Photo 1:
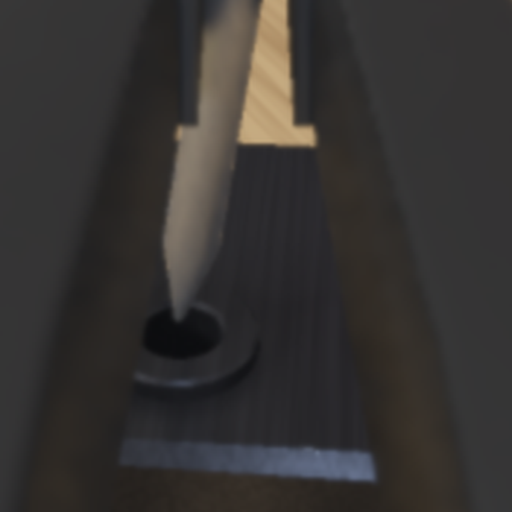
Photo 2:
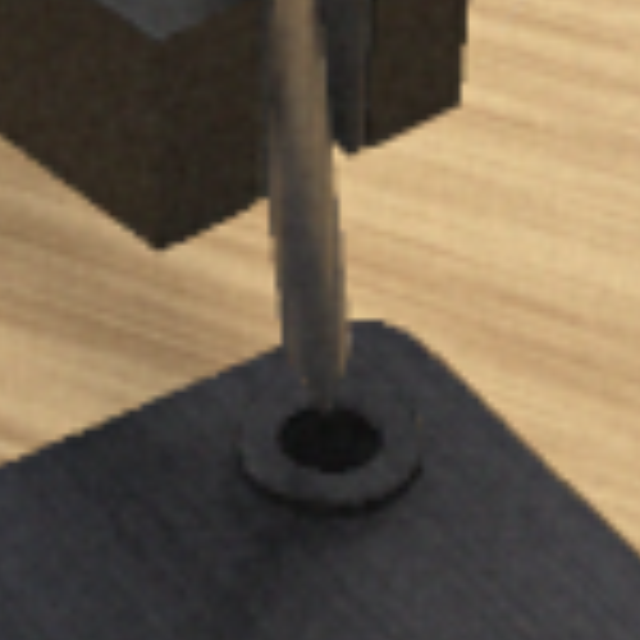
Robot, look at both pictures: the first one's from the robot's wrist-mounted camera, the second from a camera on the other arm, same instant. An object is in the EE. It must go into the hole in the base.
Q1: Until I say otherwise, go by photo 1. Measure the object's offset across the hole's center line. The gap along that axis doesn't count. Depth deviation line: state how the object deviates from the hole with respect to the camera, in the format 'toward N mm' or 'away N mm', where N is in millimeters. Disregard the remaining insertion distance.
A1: toward 1.1 mm

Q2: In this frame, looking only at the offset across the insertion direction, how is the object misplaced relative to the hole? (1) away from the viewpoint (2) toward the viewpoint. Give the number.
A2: 2

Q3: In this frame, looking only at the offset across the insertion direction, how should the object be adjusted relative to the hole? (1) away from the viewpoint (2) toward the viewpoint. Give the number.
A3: 1

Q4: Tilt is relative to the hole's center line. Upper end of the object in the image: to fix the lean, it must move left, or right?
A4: left

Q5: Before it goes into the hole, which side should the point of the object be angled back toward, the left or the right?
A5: It should be angled back toward the right.
